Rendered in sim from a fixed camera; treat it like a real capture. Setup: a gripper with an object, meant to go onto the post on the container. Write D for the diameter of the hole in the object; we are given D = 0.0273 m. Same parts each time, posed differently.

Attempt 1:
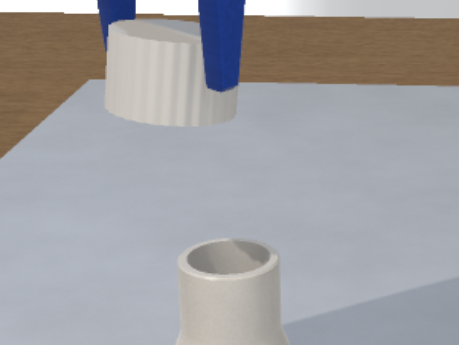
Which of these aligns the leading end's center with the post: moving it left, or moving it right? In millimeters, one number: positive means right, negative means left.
13
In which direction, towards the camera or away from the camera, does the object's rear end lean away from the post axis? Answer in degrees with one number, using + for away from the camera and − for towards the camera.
2.6
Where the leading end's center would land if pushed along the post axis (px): x=178, y=267
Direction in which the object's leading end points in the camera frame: [-0.10, 0.96, 0.24]
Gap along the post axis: 42 mm

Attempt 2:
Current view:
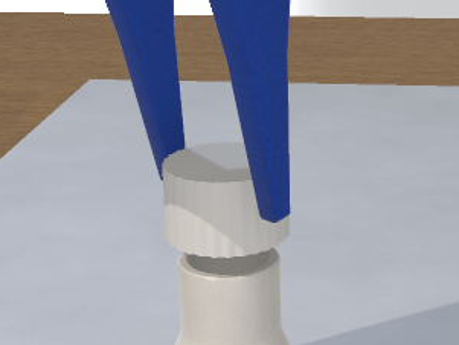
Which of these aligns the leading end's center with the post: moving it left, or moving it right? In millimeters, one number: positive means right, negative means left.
0
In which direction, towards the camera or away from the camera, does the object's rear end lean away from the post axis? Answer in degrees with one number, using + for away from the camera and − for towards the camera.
0.0
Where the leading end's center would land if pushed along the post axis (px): x=228, y=256
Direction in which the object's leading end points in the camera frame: [0.00, 0.95, 0.30]
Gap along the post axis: 7 mm

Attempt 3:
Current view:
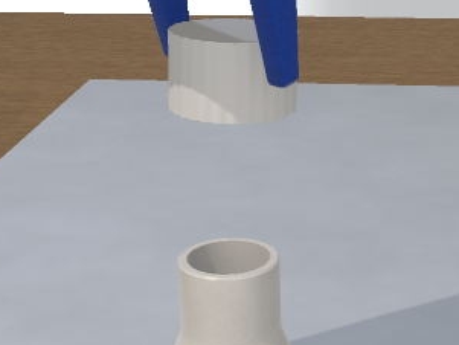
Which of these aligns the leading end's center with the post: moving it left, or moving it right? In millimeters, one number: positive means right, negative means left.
-2
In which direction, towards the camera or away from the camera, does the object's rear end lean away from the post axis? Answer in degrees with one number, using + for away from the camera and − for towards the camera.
1.3
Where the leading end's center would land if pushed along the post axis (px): x=237, y=256
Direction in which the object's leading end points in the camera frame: [-0.04, 0.96, 0.28]
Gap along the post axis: 40 mm

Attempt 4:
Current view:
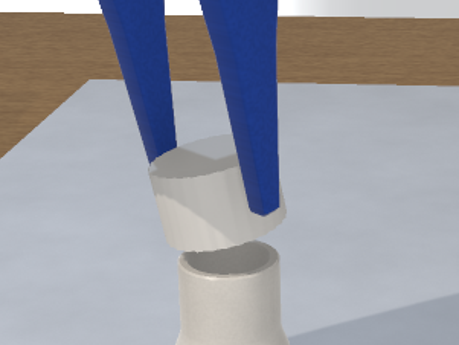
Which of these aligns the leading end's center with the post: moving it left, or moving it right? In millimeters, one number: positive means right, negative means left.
0
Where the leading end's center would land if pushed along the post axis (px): x=227, y=257
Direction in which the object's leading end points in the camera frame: [0.19, 0.94, 0.30]
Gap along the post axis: 9 mm

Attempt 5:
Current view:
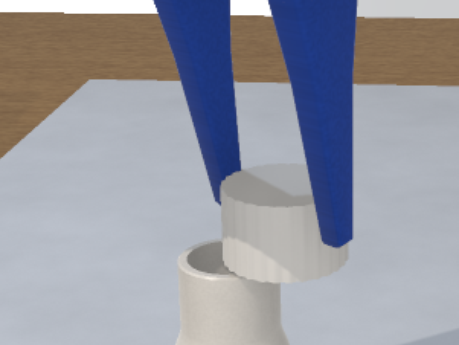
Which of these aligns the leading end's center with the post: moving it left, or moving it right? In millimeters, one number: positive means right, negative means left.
-15
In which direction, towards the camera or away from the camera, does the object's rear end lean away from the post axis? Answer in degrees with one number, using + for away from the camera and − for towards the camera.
0.0
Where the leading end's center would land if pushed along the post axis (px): x=286, y=269
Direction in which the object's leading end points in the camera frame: [0.00, 0.95, 0.30]
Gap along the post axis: 3 mm

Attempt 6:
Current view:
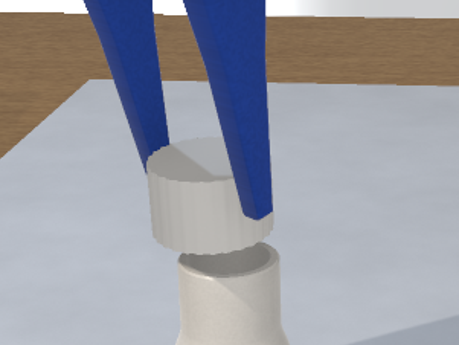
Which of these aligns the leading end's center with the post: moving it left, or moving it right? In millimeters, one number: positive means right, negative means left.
4
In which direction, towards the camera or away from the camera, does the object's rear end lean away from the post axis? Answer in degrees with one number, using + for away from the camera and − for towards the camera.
-2.9
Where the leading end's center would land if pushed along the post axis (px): x=214, y=250
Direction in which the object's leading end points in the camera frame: [0.02, 0.94, 0.35]
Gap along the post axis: 6 mm

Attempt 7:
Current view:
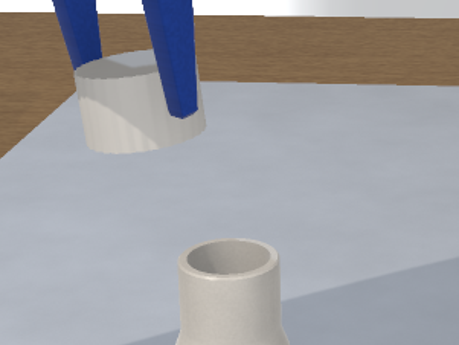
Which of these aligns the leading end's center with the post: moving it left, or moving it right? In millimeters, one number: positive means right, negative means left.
20
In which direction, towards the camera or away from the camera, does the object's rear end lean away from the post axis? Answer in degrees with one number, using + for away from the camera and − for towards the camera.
1.7
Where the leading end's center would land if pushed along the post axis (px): x=152, y=233
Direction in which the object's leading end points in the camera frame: [0.11, 0.95, 0.29]
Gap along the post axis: 28 mm

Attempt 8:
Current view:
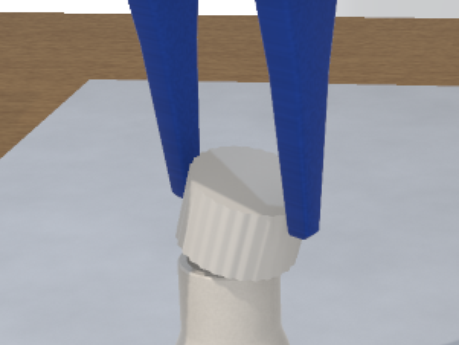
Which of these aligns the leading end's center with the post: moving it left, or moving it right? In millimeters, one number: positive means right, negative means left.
-2
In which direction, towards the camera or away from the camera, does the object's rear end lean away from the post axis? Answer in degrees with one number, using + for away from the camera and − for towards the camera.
-12.5
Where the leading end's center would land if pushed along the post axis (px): x=237, y=260
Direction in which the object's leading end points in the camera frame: [-0.24, 0.85, 0.46]
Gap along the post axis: 5 mm
